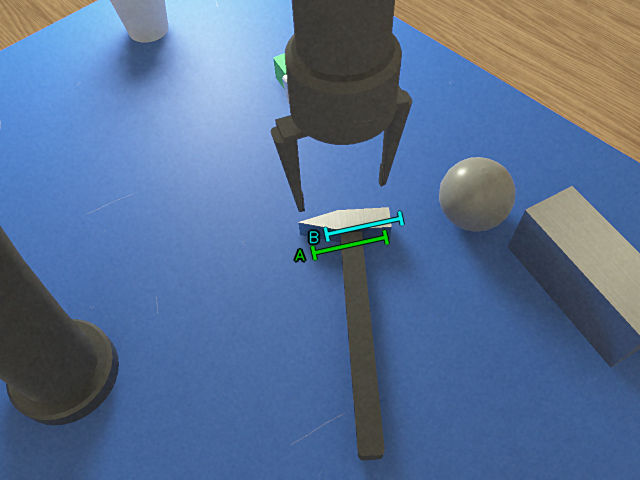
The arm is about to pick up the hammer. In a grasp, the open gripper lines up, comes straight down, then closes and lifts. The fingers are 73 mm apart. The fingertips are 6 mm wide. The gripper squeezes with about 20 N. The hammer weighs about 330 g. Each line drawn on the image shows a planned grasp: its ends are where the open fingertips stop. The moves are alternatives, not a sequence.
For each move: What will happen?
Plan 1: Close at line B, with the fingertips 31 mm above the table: The fingers miss it, and close on air.
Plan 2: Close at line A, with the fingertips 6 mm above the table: A finger hits the hammer on the way in.
